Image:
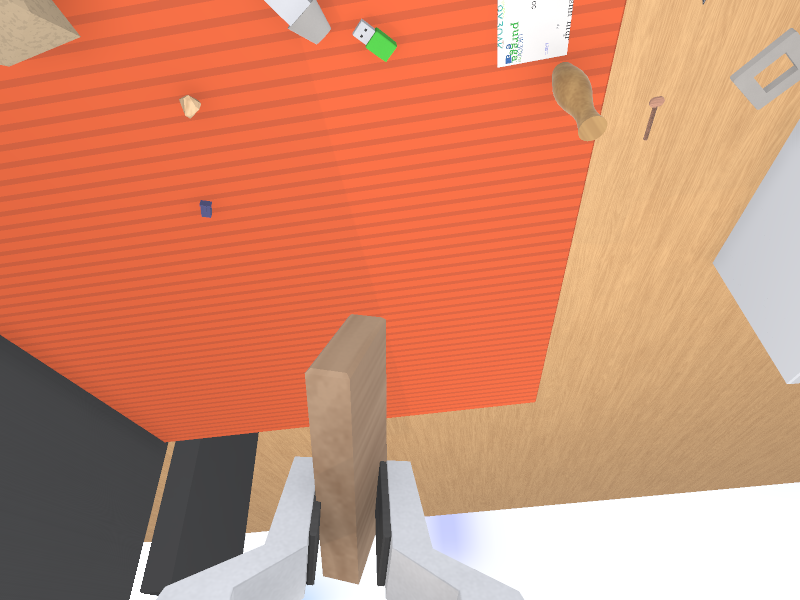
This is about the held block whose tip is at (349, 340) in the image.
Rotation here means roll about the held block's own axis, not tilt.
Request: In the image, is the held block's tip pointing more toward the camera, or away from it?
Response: toward
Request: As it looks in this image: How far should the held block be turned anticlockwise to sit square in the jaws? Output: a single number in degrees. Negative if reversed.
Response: 16.9
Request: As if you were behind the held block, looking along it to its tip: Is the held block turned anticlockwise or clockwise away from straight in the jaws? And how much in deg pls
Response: anticlockwise, 16.9°
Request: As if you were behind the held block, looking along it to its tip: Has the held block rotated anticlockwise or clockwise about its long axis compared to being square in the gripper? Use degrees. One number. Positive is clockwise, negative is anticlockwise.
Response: -16.9
